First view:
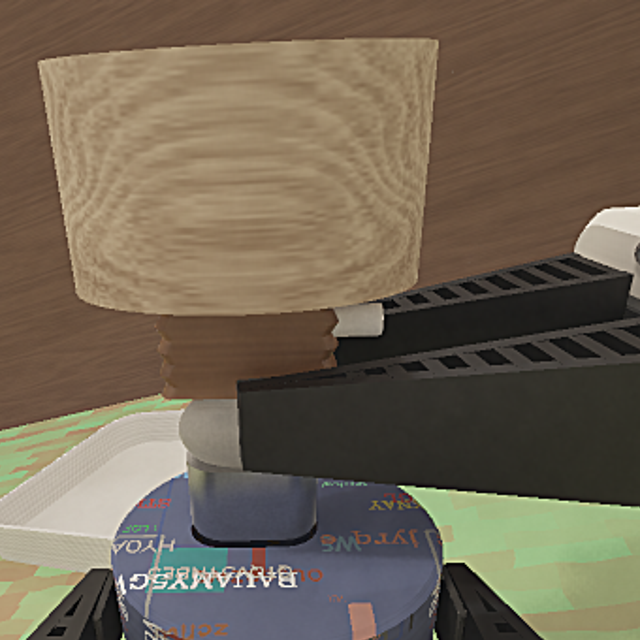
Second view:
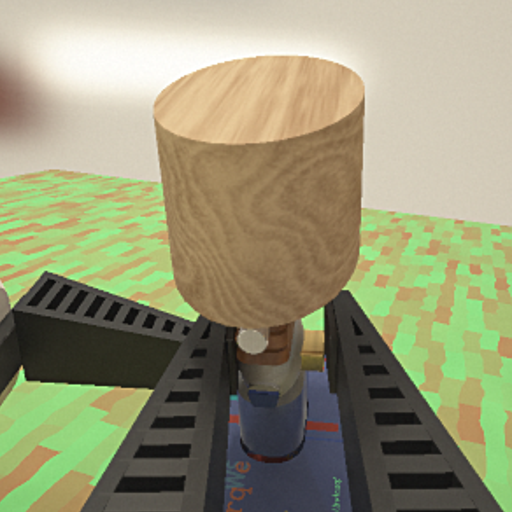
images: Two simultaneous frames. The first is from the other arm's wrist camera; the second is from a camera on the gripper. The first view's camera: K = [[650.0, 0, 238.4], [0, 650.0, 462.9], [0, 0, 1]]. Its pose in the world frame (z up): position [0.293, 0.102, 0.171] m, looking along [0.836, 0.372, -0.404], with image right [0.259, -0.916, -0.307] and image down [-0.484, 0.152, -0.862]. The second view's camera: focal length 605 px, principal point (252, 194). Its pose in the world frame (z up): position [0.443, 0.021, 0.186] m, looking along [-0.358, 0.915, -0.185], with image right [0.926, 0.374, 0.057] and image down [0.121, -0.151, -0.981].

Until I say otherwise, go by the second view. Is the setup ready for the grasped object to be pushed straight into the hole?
Yes. It's lined up and straight, so guide it straight in.

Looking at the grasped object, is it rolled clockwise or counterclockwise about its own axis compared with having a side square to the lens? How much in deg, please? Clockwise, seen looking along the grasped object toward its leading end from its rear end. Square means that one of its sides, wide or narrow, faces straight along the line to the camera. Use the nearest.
Clockwise, 9 degrees

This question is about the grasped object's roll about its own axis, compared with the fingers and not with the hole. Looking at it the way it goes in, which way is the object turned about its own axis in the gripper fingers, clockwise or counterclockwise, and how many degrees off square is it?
8° clockwise

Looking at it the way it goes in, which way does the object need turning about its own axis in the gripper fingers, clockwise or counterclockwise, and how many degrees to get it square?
8° counterclockwise
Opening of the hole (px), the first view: (254, 525)
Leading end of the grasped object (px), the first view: (254, 520)
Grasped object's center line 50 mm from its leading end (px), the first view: (244, 279)
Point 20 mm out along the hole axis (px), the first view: (250, 440)
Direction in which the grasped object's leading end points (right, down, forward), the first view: [0.04, 0.87, 0.49]
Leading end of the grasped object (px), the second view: (275, 415)
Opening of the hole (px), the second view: (275, 419)
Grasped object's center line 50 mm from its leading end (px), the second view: (267, 240)
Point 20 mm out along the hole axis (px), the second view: (272, 355)
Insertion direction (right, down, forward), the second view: [0.05, 0.90, 0.43]
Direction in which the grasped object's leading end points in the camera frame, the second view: [0.05, 0.90, 0.43]
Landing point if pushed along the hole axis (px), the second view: (275, 419)
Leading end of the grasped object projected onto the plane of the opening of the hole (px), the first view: (254, 524)

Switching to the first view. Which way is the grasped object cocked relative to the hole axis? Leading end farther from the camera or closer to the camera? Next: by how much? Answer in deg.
0 degrees
